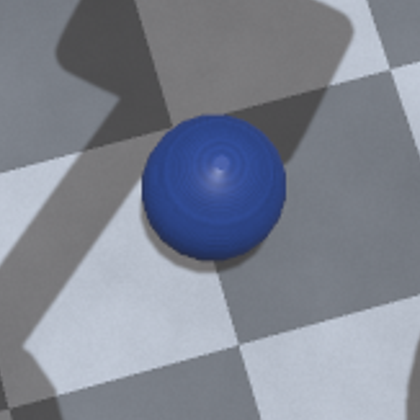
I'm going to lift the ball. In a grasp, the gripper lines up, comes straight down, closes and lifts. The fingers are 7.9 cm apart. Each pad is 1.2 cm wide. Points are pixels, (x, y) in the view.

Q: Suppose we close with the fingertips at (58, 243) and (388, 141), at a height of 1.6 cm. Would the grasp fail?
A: No.
